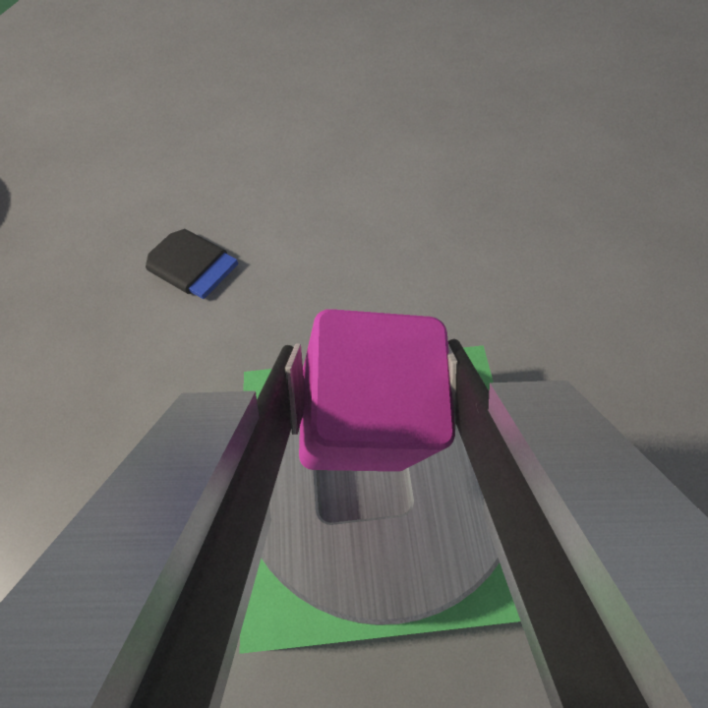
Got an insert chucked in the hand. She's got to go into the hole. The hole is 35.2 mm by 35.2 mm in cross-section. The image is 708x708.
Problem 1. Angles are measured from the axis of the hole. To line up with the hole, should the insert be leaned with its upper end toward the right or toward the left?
Its upper end should be leaned toward the left.
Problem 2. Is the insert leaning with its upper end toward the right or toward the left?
Its upper end is leaning toward the right.
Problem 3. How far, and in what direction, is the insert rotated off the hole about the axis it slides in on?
5 degrees clockwise
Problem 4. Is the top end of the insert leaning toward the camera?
Yes
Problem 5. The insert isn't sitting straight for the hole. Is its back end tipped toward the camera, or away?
Toward
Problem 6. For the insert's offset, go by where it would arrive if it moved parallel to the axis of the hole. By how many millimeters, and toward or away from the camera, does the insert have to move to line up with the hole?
4 mm toward the camera.
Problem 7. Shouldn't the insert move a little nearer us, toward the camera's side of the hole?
Yes
